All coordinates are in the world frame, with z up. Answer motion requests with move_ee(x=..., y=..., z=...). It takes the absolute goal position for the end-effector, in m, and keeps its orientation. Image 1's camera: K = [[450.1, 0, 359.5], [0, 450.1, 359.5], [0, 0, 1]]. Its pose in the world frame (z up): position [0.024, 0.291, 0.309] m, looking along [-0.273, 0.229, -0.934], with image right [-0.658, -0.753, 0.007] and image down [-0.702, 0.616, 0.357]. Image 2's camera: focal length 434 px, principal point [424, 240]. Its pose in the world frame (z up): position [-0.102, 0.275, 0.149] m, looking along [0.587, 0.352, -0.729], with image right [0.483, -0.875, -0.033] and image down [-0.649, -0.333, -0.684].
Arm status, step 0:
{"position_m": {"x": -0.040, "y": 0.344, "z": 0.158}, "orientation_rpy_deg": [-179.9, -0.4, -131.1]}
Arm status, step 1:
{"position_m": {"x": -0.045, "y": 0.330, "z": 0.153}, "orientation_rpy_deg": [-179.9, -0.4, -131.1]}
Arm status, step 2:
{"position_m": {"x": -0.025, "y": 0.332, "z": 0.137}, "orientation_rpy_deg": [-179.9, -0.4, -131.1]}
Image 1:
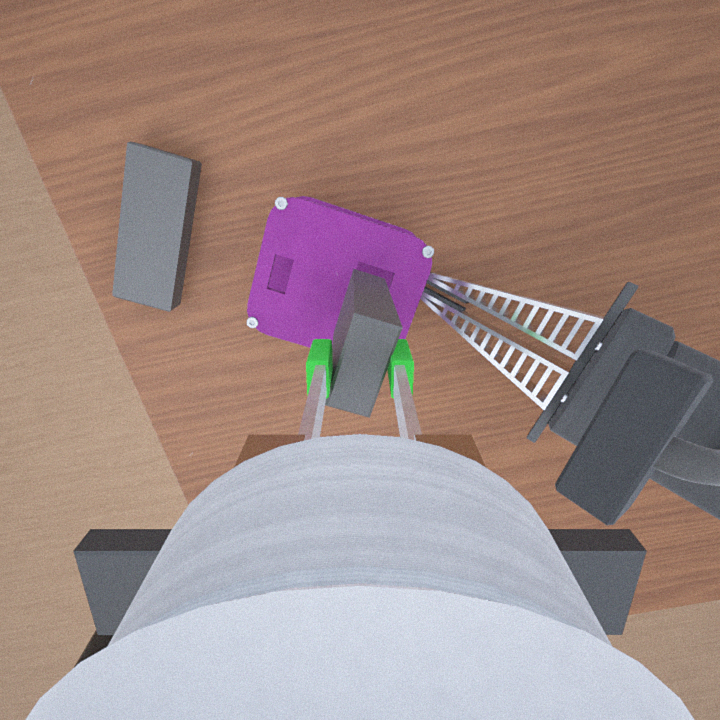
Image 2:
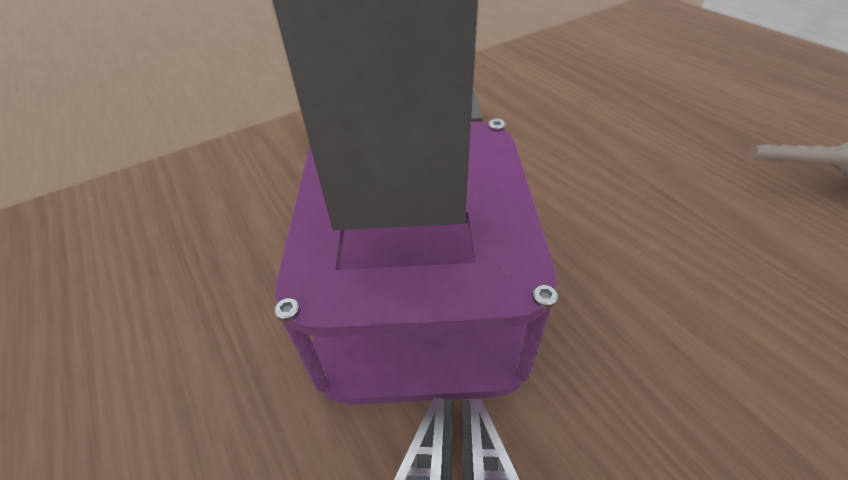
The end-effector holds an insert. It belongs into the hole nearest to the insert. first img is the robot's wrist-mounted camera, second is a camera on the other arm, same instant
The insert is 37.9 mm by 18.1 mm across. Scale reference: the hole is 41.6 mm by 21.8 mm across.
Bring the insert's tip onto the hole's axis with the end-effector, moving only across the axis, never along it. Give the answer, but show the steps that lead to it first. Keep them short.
Now at {"x": -0.025, "y": 0.332, "z": 0.137}
Move by {"x": -0.003, "y": -0.003, "z": 0.000}
x: -0.025 - 0.003 = -0.028
y: 0.332 - 0.003 = 0.329
z: 0.137 + 0.000 = 0.137
So: move_ee(x=-0.028, y=0.329, z=0.137)
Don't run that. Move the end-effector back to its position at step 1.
move_ee(x=-0.045, y=0.330, z=0.153)
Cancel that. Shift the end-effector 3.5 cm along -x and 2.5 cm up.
move_ee(x=-0.060, y=0.332, z=0.162)
